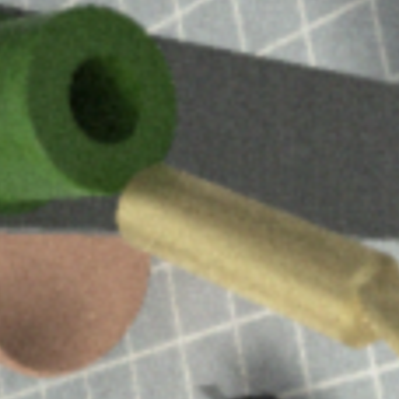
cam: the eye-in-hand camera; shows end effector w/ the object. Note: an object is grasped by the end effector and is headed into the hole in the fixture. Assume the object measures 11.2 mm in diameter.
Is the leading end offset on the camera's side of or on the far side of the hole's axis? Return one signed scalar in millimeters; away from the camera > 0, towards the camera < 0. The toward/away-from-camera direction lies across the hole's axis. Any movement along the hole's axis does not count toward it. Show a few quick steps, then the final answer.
Leading end at (147, 204), hole at (106, 100)
Gap along the axis ≈ 2.5 mm
Pushed straight in, it lands at (134, 204)
Its miss has a component of 15.3 px away from the camera
Scale that way ≈ 6.31 px/mm
Offset = 15.3 / 6.31 = 2.4 mm
Answer: 2.4

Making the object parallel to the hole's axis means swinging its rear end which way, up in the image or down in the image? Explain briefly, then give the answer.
Leading end at (147, 204)
30 mm back along its center line: (320, 279)
If it were straight, that would be at (322, 196)
The difference has a component of 83.7 px down in the image
At about 8.82 px/mm, that's 83.7 / 8.82 = 9.5 mm
Its rear end leans asin(9.5 / 30) = 18° that way, so its leading end points up in the image
Answer: Up

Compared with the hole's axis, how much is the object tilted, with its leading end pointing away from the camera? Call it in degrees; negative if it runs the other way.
0

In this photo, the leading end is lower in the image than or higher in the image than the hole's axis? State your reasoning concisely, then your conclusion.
Leading end at (147, 204), hole at (106, 100)
Gap along the axis ≈ 2.5 mm
Pushed straight in, it lands at (134, 204)
Its miss has a component of 106.8 px down in the image
Scale that way ≈ 7.89 px/mm
Offset = 106.8 / 7.89 = 13.5 mm
Answer: Lower

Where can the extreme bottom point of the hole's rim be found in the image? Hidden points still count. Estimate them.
(111, 145)

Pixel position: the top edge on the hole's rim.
(100, 54)

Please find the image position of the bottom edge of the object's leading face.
(143, 237)

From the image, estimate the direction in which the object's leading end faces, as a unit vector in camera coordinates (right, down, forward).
[-0.79, -0.31, 0.53]

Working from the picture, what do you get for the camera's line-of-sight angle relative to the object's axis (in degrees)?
44

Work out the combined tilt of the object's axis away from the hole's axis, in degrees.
18
